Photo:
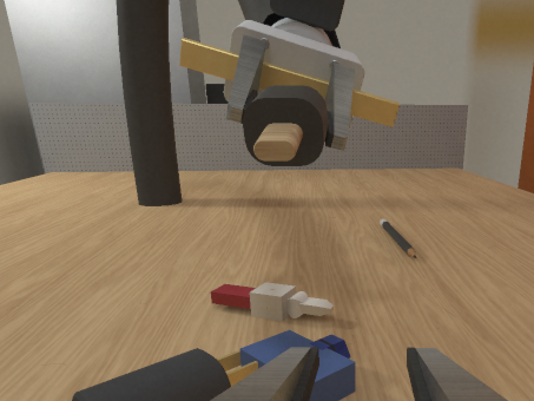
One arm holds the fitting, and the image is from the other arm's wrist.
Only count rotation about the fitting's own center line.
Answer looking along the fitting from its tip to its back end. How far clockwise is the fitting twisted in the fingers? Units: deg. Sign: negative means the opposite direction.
-16.6
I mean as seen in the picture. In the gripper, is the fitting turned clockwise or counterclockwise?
counterclockwise
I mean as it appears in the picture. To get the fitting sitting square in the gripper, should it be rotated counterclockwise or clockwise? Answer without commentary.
clockwise
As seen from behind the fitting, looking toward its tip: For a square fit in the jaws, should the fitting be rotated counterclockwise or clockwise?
counterclockwise
